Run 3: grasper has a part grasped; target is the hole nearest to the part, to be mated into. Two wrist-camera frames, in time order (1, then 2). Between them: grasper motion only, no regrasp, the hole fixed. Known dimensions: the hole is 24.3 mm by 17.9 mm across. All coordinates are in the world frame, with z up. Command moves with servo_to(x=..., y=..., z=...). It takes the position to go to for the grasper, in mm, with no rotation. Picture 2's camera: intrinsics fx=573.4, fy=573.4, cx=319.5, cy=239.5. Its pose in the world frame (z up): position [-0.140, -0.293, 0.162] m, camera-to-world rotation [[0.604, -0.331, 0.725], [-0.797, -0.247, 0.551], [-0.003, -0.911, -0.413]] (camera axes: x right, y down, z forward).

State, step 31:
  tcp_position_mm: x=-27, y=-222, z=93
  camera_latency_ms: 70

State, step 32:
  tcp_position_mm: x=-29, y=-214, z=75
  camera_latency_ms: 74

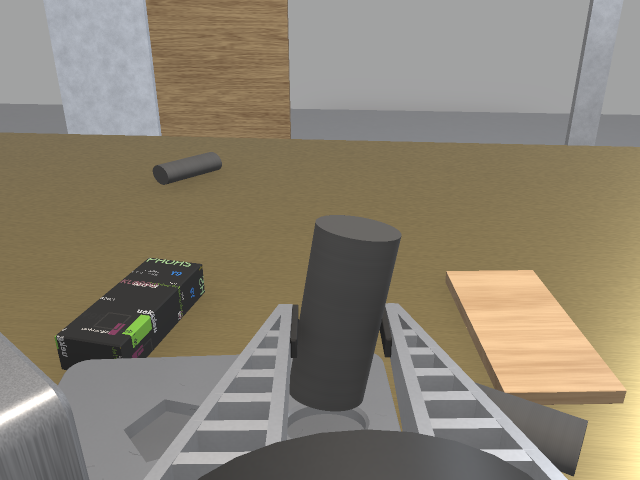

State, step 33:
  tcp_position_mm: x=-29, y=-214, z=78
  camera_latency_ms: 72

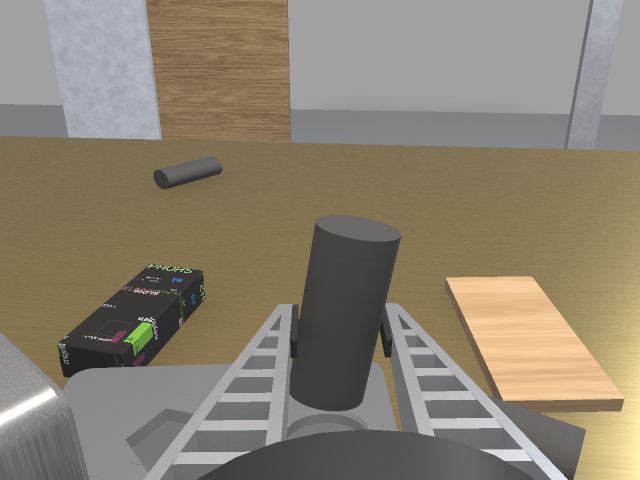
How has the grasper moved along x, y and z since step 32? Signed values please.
x=0, y=0, z=3
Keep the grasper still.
servo_to(x=-29, y=-214, z=78)
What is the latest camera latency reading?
72 ms
